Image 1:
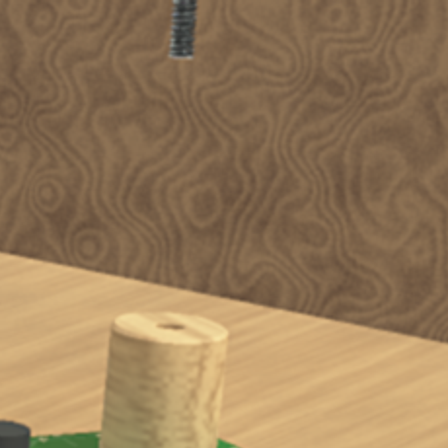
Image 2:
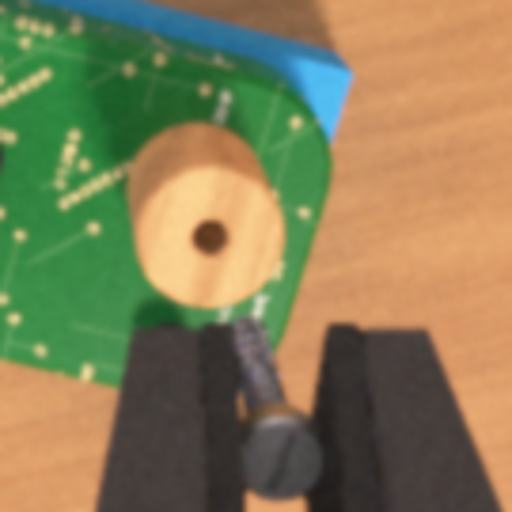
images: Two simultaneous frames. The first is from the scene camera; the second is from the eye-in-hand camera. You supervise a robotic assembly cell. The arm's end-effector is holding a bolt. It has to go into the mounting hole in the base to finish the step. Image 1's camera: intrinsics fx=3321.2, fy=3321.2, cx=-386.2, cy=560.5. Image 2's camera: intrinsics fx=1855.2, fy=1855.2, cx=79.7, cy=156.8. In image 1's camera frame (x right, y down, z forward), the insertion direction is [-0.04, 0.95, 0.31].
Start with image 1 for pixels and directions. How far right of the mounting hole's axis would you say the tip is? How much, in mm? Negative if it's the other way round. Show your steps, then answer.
Tip at (181, 57), mounting hole at (169, 325)
Gap along the axis ≈ 30.9 mm
Pushed straight in, it lands at (155, 321)
Its miss has a component of 14.4 px left
Scale that way ≈ 8.71 px/mm
Offset = 14.4 / 8.71 = 1.7 mm
Final answer: -1.7
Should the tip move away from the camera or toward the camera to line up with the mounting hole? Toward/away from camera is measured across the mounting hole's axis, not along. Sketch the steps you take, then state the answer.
Image 1: tip at (181, 57), mounting hole at (169, 325)
Image 2: tip at (246, 332), mounting hole at (210, 237)
Let g be the gap along the axis, d the offset away from image 1's camera, and s the offset to the right in image 1
s ≈ -1.7 mm
In image 1 it looks 30.3 mm out along the axis: 0.97 g + 0.23 d = 30.3
In image 2 it looks 0.5 mm across the axis (right is positive): 0.91 d + 0.42 s = 0.5
Solving: g = 30.9 mm, d = 1.3 mm
Final answer: toward
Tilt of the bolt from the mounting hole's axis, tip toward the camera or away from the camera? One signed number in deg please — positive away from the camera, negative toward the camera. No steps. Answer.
0
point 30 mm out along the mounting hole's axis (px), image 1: (195, 68)
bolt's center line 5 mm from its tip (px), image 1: (184, 13)
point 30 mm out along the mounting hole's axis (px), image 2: (246, 355)
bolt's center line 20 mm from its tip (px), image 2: (274, 437)
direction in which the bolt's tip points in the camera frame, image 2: [0.00, -0.24, 0.97]
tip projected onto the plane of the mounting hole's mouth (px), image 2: (209, 215)
